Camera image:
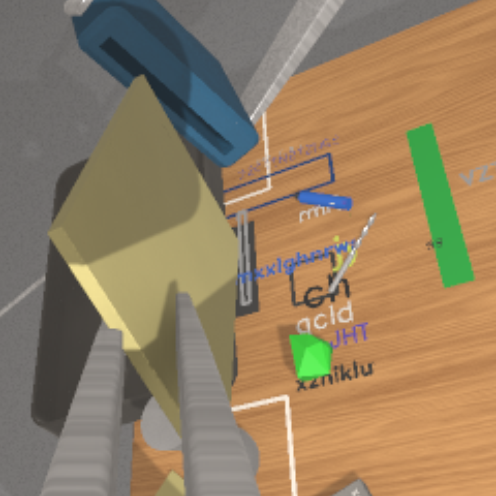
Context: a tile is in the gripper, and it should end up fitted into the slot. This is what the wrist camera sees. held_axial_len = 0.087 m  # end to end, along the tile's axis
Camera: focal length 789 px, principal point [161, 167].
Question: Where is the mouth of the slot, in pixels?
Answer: [171, 100]
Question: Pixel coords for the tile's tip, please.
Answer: [188, 162]
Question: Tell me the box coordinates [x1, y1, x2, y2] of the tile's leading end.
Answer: [134, 73, 239, 244]
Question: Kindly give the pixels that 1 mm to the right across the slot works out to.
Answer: 3.7
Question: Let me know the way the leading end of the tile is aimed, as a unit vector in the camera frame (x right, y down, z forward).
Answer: [0.11, -0.36, 0.92]
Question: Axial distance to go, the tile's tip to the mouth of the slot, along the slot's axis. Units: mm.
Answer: 20.0 mm
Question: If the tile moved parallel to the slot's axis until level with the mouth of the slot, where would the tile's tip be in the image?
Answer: [171, 120]
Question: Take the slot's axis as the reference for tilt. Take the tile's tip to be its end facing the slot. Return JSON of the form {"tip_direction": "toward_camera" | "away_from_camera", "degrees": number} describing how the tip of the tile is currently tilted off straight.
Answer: {"tip_direction": "away_from_camera", "degrees": 21}
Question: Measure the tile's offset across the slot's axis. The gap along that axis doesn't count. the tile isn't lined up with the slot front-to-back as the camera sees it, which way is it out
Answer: back, away from the camera
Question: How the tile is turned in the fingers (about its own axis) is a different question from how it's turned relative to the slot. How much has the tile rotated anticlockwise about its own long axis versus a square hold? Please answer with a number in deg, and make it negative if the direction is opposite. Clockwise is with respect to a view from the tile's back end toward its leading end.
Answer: +30
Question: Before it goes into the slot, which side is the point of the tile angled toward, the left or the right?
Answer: It's angled toward the right.
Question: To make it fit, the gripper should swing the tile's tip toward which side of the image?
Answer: Left
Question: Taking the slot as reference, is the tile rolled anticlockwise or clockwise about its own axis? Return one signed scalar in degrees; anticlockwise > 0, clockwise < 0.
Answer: -13
